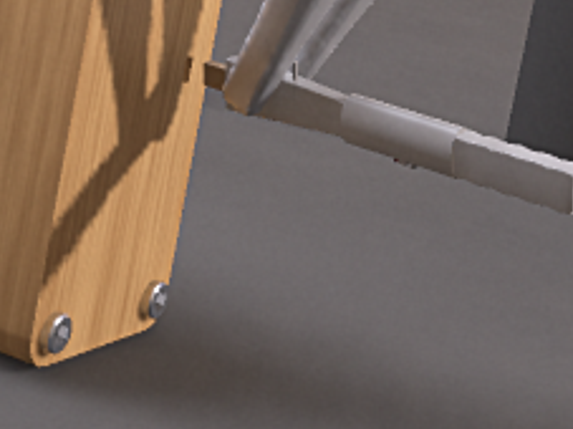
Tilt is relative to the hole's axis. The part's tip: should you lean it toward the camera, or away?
toward

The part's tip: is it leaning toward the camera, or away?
away
